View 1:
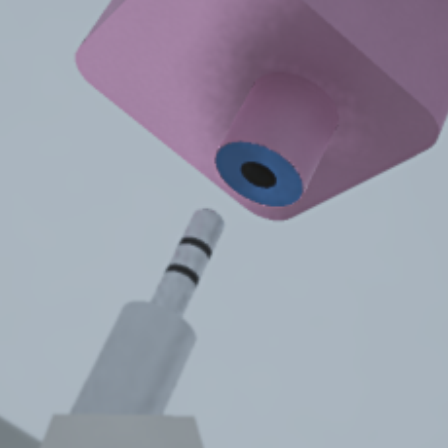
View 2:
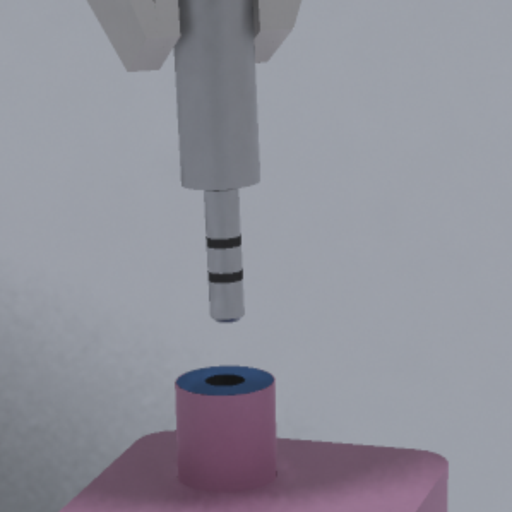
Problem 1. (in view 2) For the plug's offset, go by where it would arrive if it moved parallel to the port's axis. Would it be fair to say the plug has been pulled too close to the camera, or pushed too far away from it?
pulled
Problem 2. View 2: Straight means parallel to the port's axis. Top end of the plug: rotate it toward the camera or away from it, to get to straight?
Toward
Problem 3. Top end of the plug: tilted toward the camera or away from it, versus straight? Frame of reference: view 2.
Away
